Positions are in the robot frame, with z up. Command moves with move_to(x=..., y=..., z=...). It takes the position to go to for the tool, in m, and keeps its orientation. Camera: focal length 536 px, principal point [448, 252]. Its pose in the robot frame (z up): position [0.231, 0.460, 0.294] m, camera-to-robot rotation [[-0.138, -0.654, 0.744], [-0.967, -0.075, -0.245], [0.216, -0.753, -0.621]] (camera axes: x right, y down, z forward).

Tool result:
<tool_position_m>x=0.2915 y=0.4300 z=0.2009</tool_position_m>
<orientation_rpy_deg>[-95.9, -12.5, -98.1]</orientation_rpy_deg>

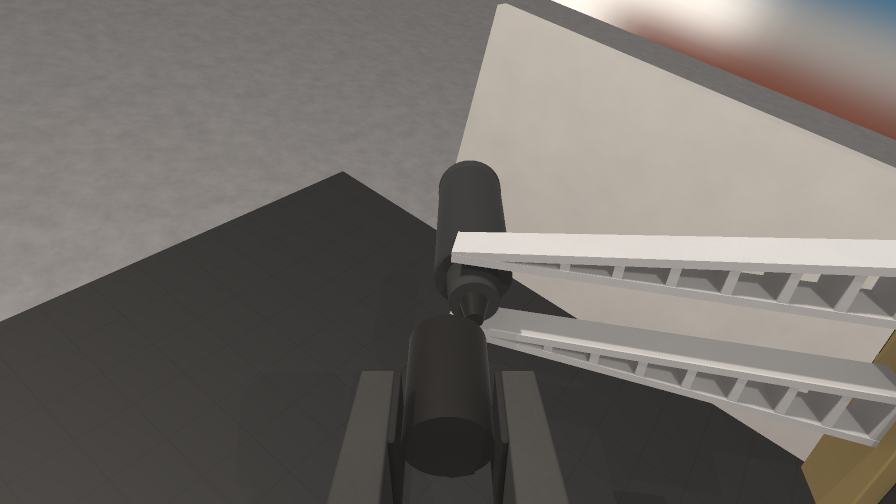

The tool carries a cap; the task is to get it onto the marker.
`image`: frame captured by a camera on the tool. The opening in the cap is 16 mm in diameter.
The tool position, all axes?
x=0.2915 y=0.4300 z=0.2009
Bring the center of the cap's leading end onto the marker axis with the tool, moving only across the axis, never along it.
move_to(x=0.2901, y=0.4229, z=0.1995)
